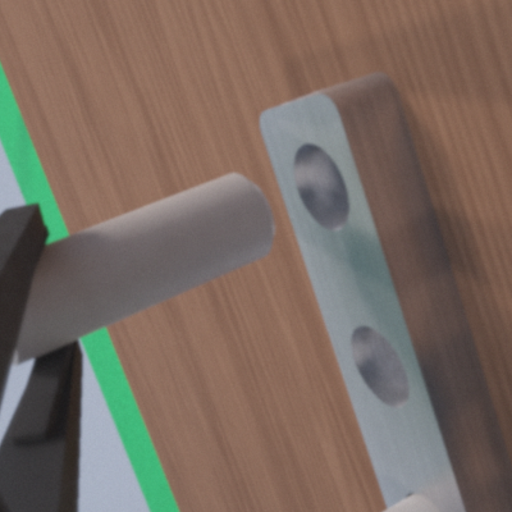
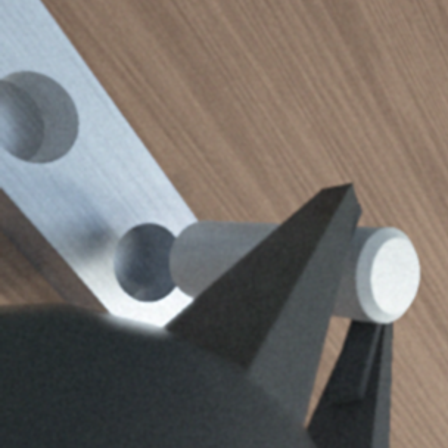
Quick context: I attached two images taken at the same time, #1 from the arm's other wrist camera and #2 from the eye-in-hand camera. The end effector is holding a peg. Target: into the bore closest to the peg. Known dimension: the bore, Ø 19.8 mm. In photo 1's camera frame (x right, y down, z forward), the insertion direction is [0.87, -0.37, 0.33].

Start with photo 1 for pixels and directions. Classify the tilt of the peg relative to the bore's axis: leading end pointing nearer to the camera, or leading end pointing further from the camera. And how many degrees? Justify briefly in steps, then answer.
Leading end at (253, 212)
30 mm back along its center line: (128, 264)
If it were straight, that would be at (125, 266)
The difference has a component of 2.8 px nearer to the camera
At about 1.37 px/mm, that's 2.8 / 1.37 = 2.0 mm
Its back end leans asin(2.0 / 30) = 4° that way, so its leading end points further from the camera
=> further, 4°
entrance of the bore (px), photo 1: (320, 187)
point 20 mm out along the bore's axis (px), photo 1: (241, 220)
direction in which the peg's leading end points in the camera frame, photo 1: [0.85, -0.36, 0.39]
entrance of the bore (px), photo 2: (150, 262)
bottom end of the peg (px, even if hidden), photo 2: (199, 259)
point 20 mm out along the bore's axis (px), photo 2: (206, 262)
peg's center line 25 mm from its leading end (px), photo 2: (272, 265)
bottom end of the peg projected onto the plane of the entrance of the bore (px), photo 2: (154, 260)
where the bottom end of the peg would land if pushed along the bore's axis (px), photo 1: (316, 186)
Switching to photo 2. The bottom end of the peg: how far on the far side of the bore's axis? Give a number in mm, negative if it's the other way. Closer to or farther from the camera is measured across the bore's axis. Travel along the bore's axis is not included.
1.2
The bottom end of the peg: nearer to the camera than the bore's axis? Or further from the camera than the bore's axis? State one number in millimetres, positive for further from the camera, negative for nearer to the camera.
1.2
